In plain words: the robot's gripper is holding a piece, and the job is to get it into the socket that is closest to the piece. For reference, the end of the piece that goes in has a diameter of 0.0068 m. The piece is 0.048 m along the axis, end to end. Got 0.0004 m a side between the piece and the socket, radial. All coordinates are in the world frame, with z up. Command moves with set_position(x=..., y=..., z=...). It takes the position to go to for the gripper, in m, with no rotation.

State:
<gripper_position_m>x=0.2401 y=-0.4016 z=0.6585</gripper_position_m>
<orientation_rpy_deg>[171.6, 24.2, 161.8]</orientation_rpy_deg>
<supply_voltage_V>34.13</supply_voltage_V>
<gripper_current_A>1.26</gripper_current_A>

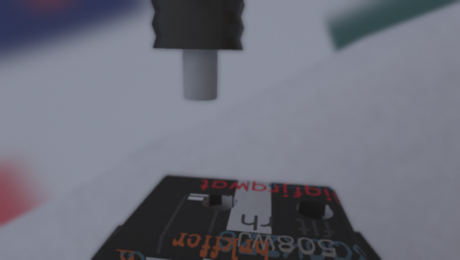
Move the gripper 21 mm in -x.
set_position(x=0.2191, y=-0.4016, z=0.6585)
